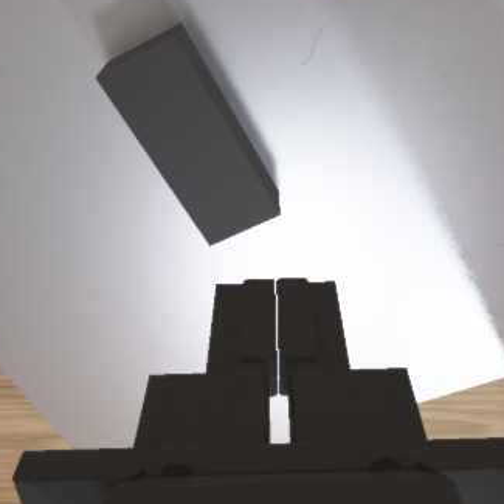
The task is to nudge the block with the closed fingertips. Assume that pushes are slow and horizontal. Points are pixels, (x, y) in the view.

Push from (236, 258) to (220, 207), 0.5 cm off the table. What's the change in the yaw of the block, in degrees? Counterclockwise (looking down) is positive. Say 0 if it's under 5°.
0
